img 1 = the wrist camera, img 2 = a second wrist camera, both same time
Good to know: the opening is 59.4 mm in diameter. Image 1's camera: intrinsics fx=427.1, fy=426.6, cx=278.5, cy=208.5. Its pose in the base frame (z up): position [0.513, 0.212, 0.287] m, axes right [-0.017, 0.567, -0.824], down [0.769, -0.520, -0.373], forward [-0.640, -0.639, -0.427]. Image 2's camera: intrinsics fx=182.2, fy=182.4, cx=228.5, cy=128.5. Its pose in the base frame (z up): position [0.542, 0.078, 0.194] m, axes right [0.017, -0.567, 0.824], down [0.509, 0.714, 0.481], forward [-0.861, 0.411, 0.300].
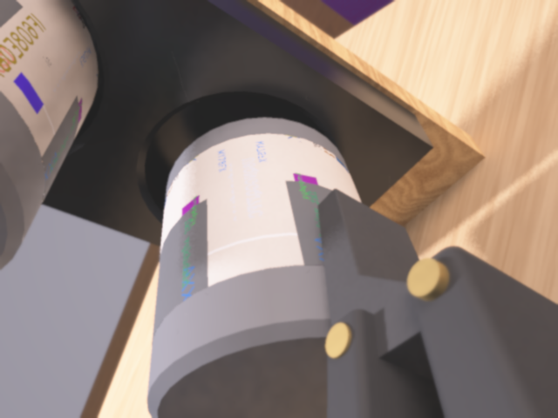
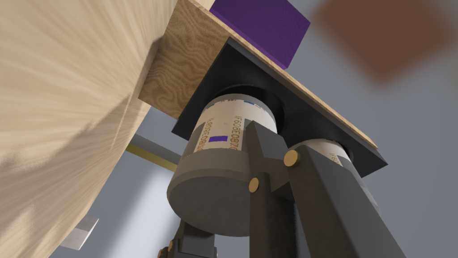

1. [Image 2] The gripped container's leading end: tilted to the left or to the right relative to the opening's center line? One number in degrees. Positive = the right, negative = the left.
4
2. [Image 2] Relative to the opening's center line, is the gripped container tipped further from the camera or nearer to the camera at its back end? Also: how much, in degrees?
0°
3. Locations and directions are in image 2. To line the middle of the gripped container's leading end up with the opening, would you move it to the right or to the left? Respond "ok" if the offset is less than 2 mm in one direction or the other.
right
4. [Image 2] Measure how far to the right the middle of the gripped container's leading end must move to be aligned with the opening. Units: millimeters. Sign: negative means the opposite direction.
5
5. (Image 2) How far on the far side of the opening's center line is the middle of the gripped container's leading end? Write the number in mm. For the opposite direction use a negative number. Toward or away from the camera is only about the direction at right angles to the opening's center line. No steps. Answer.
0
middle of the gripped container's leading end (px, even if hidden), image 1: (259, 192)
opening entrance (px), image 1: (242, 184)
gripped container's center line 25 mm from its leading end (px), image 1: (268, 254)
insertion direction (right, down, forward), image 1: [-0.07, -0.68, 0.73]
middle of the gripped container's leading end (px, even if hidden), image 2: (237, 126)
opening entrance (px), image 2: (244, 123)
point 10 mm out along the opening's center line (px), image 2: (244, 132)
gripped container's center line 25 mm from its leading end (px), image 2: (233, 150)
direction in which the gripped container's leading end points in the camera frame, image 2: [0.13, -0.61, 0.78]
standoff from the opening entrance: 4 mm
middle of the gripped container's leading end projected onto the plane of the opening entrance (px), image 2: (237, 123)
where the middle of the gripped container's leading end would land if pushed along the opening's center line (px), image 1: (258, 184)
